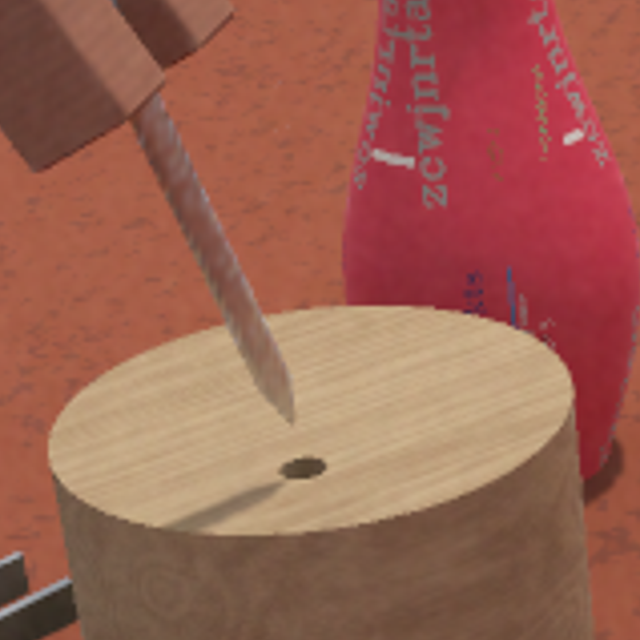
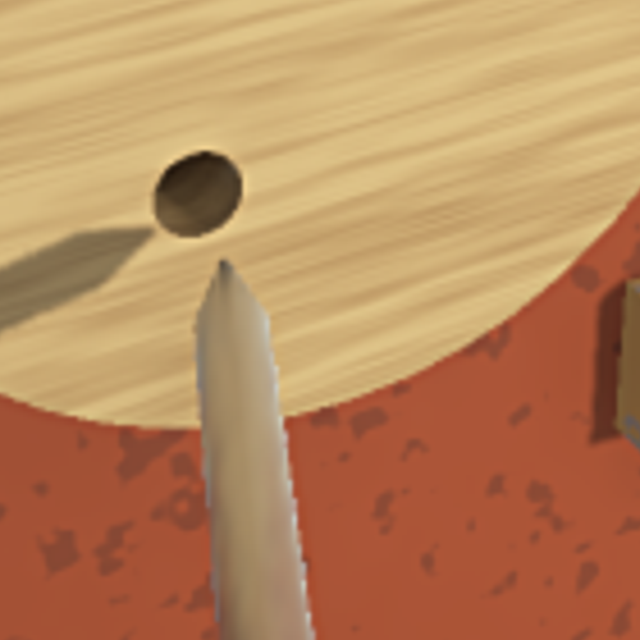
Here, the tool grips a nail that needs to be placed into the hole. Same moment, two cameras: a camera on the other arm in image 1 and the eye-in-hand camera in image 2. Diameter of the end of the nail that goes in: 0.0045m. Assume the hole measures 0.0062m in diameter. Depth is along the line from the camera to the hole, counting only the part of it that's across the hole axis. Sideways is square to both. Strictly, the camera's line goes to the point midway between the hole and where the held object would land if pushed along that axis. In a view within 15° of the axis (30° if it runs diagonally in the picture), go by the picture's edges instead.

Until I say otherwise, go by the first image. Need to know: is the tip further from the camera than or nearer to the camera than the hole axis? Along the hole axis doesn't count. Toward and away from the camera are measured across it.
Nearer
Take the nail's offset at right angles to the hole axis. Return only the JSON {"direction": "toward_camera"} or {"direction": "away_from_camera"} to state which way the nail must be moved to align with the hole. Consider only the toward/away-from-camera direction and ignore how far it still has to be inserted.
{"direction": "away_from_camera"}
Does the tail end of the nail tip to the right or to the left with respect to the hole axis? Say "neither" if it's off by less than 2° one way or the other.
Left
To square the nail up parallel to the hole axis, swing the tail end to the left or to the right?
Right
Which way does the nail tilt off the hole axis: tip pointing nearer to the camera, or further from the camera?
Further
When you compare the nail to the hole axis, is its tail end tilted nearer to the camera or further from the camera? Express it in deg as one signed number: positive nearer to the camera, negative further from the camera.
10
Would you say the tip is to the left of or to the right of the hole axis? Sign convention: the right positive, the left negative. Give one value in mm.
0
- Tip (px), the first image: (293, 423)
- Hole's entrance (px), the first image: (303, 468)
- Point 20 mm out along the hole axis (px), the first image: (283, 323)
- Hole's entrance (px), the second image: (198, 195)
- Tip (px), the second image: (224, 263)
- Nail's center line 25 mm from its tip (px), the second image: (254, 536)
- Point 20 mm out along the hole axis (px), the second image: (317, 347)
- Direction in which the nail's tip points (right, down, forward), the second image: [-0.14, -0.46, 0.88]
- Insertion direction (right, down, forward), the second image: [-0.43, -0.37, 0.83]
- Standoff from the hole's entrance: 7 mm
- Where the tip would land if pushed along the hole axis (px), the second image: (186, 213)
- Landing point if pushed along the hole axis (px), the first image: (300, 473)
